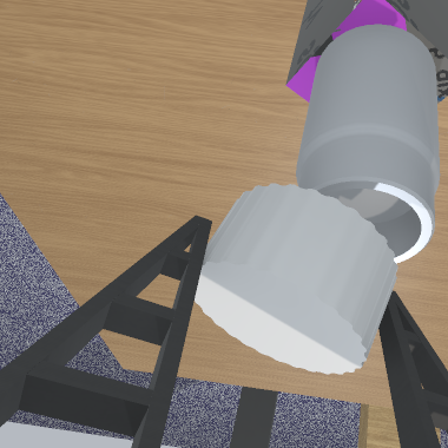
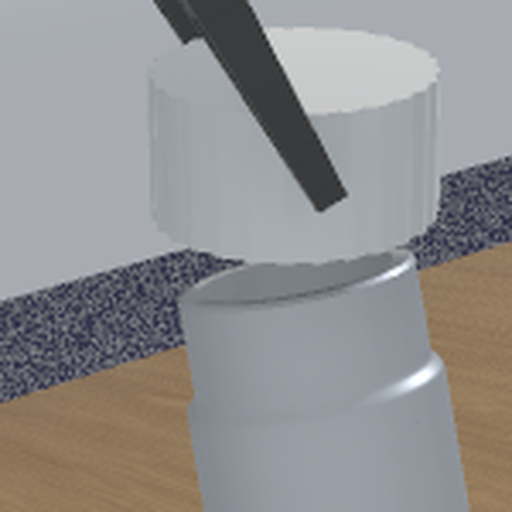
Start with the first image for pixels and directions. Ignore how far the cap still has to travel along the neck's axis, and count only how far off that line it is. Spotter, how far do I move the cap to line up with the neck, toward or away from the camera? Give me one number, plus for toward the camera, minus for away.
-5.9 mm
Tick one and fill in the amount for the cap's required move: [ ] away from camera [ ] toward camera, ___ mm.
Away from camera, 5.9 mm
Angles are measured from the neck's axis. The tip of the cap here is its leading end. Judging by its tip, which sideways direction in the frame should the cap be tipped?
Left
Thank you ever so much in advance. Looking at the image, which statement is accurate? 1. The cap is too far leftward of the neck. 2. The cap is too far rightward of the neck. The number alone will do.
1
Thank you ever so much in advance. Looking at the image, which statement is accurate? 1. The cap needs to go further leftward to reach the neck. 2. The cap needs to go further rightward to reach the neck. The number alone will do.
2
